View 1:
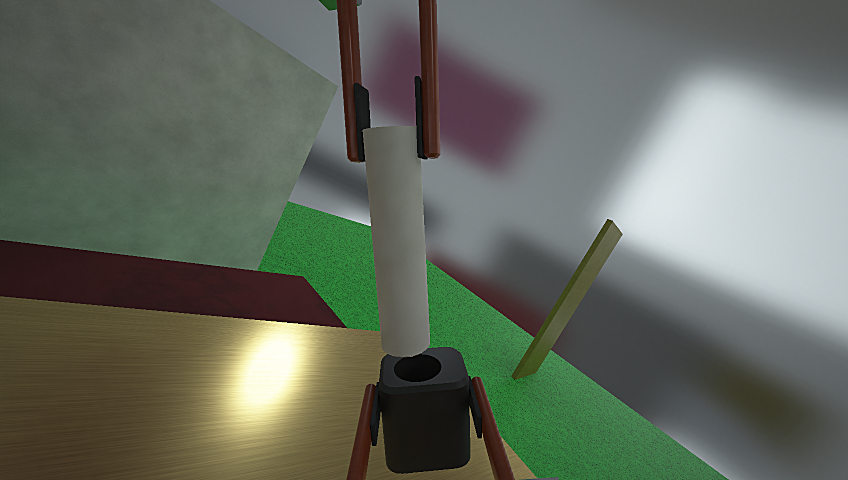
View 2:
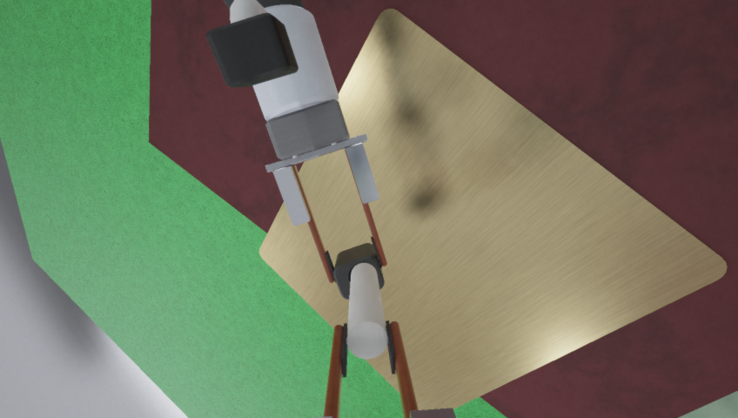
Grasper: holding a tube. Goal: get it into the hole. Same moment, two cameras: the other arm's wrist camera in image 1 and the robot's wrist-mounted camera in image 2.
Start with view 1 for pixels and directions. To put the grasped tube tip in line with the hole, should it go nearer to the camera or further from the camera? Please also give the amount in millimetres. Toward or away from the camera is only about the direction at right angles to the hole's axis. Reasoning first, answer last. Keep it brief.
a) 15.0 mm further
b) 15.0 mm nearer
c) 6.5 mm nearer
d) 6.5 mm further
View 1: leading end at (406, 345), hole at (417, 367)
View 2: leading end at (364, 275), hole at (361, 276)
Let g be the gap along the axis, d the offset away from view 1's camera, and s the offset to the right in view 1
s ≈ -4.8 mm
In view 1 it looks 9.8 mm out along the axis: 0.84 g + 0.55 d + 0.01 s = 9.8
In view 2 it looks -1.2 mm out along the axis: 0.37 g + 0.88 d + 0.29 s = -1.2
Solving: g = 16.0 mm, d = -6.5 mm
=> d
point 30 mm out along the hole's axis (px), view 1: (414, 310)
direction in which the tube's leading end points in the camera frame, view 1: [0.05, 0.97, 0.23]
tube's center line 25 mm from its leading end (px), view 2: (364, 287)
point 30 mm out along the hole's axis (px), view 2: (361, 290)
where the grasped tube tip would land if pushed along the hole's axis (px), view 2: (363, 268)
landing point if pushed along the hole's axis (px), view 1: (408, 376)

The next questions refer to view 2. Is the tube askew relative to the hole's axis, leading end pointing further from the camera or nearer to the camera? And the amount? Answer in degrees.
0°
